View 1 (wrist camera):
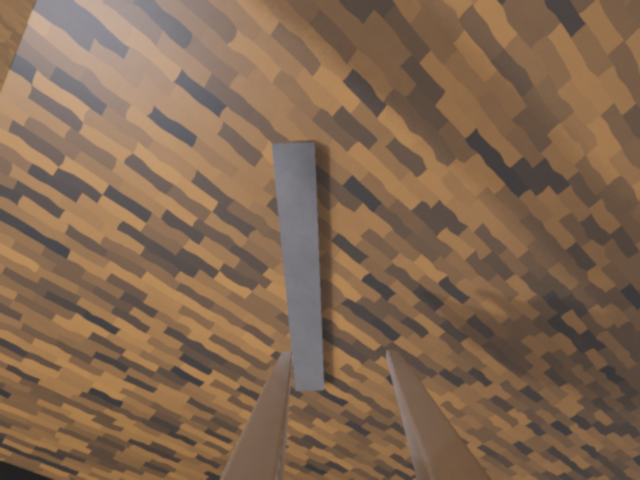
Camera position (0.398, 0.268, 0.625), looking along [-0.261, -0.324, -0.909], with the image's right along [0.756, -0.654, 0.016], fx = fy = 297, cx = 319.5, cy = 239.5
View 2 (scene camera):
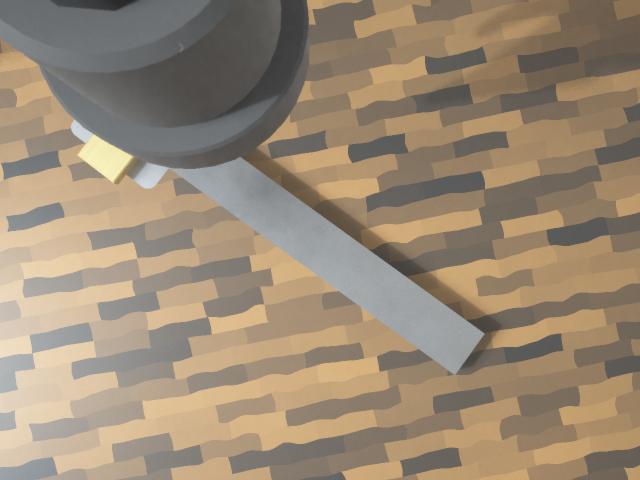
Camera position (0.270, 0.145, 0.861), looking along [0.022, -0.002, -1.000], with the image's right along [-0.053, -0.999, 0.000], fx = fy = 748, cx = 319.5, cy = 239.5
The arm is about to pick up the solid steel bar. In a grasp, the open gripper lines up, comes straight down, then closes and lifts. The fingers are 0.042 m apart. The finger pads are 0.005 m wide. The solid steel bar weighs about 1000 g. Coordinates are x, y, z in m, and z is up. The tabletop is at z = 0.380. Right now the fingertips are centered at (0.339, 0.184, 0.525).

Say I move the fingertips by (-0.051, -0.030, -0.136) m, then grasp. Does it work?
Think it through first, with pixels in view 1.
Open fingertips: (284, 288) and (328, 288)
Their height above the table: 0.009 m
Way in: clear.
The fingers overlap it by 0.007 m from their tips.
Width at the pads: 0.031 m
Once gripped, the pads press on it head-on.
Weight: about 1000 g
Center of mass: (303, 286), 0.002 m horizontally from the middle of where it's gripped
The pads can hold that.
Answer: Yes

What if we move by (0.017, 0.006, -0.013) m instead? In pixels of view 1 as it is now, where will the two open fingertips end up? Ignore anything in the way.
(312, 307) and (402, 306)

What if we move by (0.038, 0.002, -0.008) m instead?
(355, 294) and (451, 293)

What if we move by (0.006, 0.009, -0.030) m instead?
(292, 295) and (372, 294)

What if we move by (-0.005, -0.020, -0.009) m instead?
(313, 368) and (396, 367)
